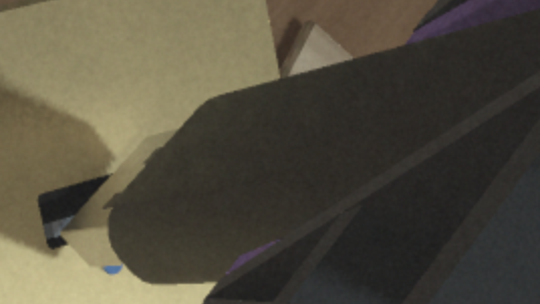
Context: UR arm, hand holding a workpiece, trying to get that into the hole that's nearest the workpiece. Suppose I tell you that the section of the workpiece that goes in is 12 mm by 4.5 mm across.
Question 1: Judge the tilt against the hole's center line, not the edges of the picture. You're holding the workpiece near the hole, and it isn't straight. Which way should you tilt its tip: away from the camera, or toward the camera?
toward
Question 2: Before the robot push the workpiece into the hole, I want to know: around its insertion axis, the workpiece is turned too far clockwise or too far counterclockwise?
Too far counterclockwise
